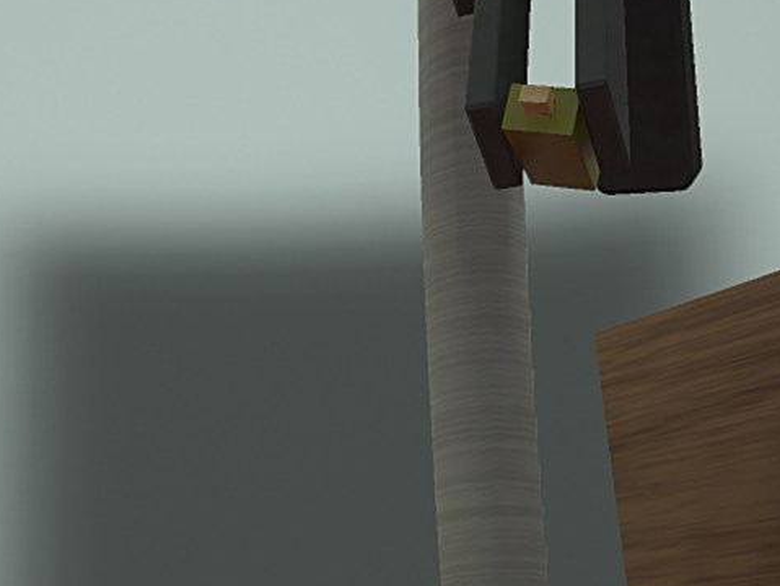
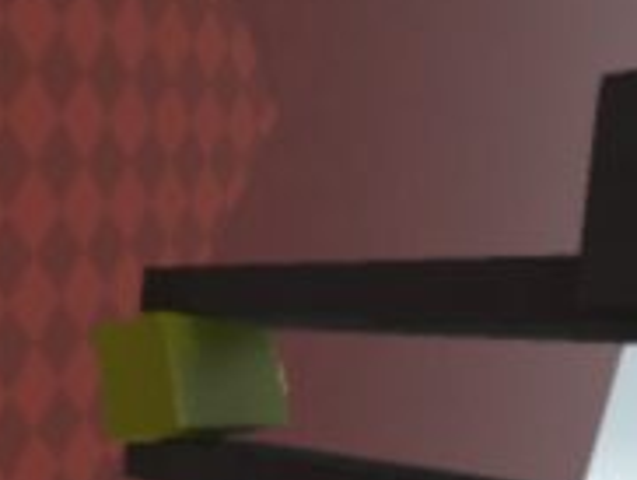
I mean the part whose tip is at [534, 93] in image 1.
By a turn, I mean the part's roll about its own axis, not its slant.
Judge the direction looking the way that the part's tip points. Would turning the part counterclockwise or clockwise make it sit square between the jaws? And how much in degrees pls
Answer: Clockwise, 16°
